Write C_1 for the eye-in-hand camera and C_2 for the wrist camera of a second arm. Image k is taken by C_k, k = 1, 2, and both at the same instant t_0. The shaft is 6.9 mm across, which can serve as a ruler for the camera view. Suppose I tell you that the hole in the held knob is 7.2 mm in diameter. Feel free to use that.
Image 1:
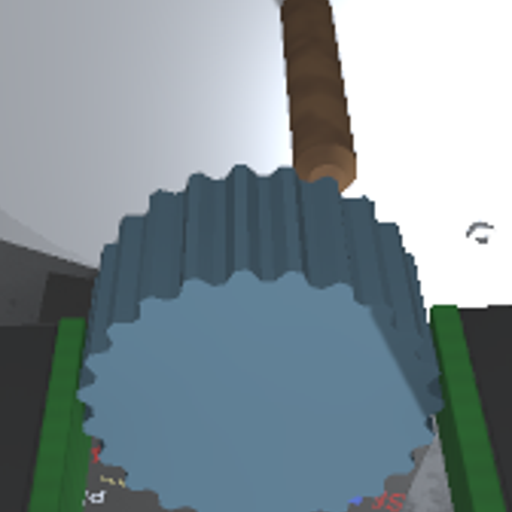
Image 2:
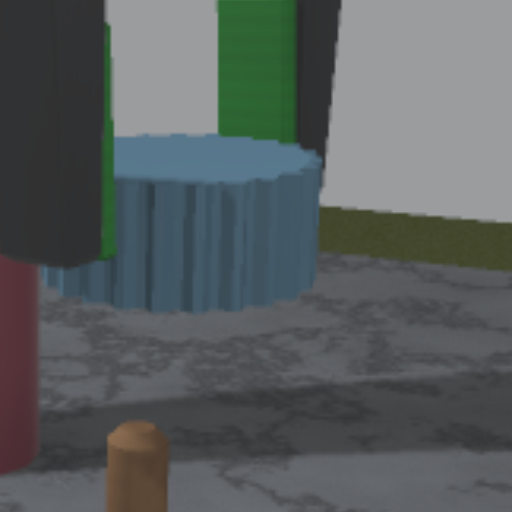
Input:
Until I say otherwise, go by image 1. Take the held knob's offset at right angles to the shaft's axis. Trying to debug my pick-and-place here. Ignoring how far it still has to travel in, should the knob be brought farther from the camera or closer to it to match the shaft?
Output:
Closer
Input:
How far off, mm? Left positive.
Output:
7.9 mm
